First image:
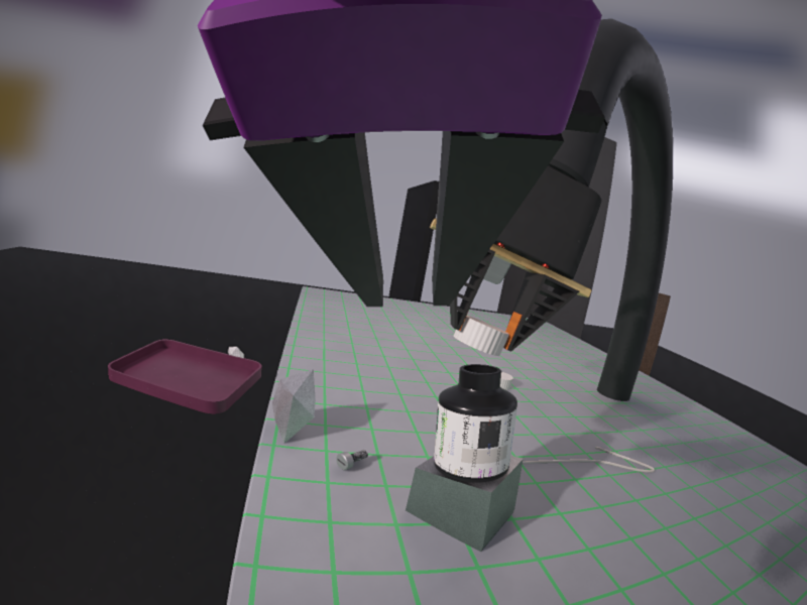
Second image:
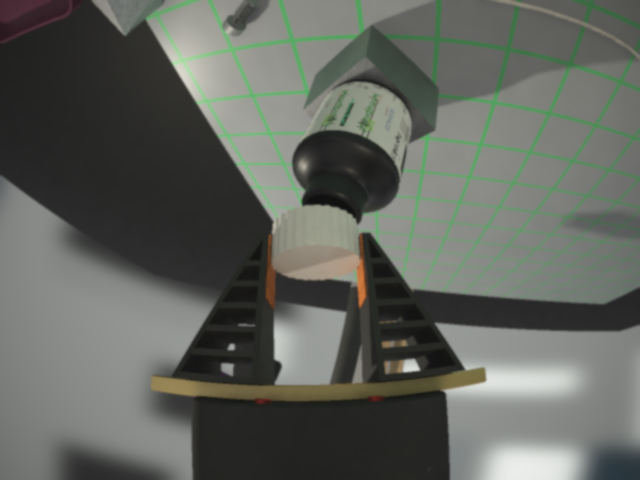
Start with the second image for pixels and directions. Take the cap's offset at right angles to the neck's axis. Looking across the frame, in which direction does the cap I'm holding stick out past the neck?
To the left.
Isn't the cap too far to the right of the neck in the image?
No
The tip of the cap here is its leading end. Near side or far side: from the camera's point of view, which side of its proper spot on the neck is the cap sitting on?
Near side
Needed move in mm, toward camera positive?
-6.3 mm
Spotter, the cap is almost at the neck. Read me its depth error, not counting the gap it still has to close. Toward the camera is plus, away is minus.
+6.3 mm
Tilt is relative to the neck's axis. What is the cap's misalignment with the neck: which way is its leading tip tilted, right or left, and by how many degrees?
Left, 20 degrees
